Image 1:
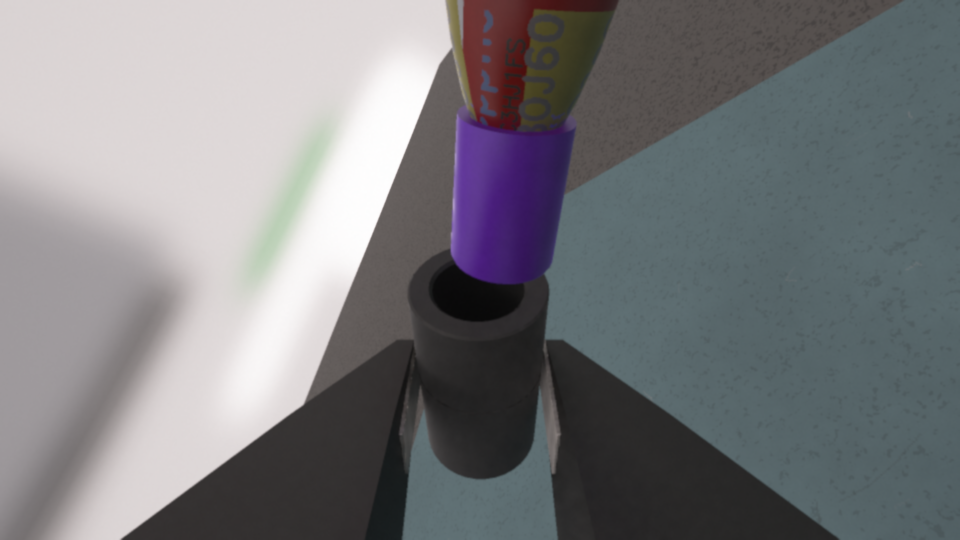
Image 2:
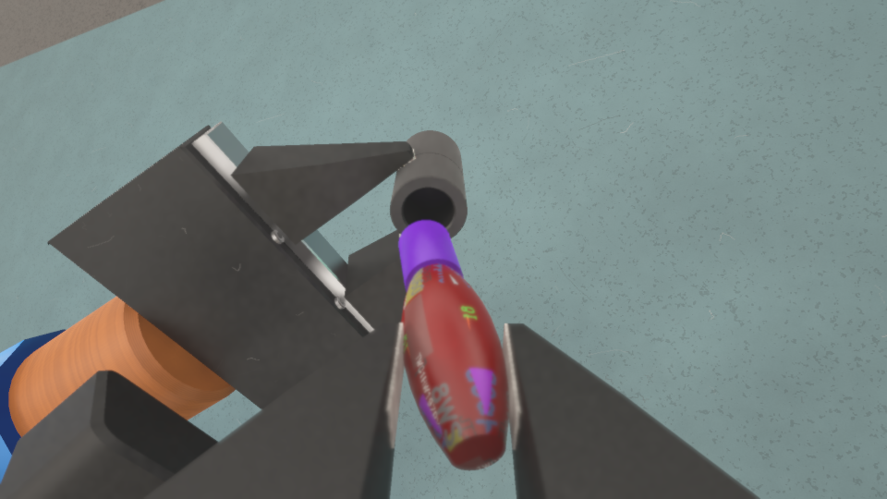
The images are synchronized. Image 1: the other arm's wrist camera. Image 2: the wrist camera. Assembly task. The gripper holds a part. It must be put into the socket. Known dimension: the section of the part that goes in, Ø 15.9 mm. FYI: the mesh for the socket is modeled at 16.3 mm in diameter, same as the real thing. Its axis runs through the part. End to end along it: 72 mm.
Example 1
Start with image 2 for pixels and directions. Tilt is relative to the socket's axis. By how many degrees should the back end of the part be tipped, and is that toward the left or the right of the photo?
9°, toward the left.
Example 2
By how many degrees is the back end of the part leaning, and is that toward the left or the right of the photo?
9°, toward the right.
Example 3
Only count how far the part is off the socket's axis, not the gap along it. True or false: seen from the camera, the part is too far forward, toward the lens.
False
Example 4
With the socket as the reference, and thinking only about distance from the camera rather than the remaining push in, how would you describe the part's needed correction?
Closer to the camera
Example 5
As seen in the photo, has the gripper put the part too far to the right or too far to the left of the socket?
It has put it too far to the left.
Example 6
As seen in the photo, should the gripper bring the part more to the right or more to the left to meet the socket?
It should bring it more to the right.
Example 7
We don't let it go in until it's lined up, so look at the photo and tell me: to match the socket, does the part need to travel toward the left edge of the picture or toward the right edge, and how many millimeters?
Toward the right edge, 1.0 mm
